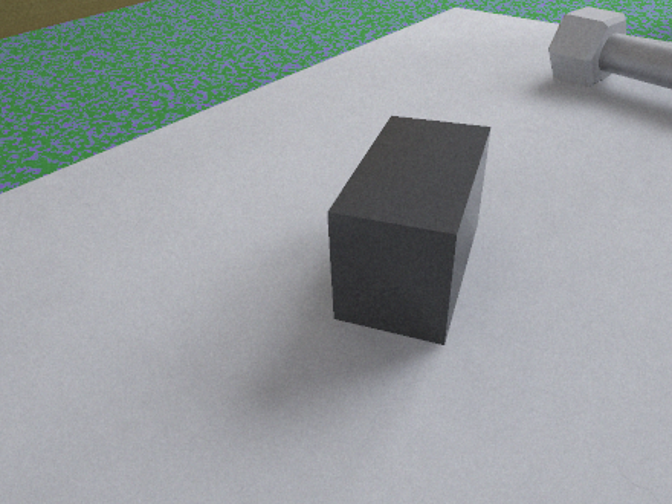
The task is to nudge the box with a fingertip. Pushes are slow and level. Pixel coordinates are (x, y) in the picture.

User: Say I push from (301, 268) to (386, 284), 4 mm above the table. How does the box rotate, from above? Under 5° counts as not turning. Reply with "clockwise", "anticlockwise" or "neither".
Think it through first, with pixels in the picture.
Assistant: In the picture, it goes mostly right.
The center of mass is at (415, 219). Projected to the push's height, it's at (413, 259).
The push's line passes below the center of mass.
Pushing right, below the center of mass, turns it counterclockwise.
Answer: anticlockwise
